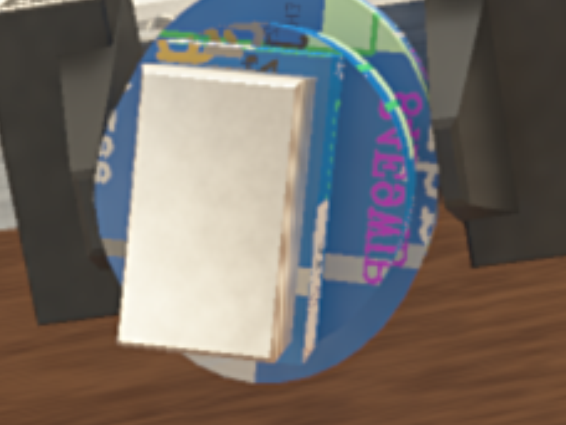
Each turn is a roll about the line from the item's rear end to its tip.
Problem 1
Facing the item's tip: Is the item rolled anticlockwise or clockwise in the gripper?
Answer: clockwise
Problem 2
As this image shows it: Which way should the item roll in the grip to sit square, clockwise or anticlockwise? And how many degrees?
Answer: 14 deg anticlockwise
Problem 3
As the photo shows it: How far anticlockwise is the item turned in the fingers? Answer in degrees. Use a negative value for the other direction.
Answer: -14
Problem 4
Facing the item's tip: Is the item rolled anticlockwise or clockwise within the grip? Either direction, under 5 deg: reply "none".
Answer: clockwise
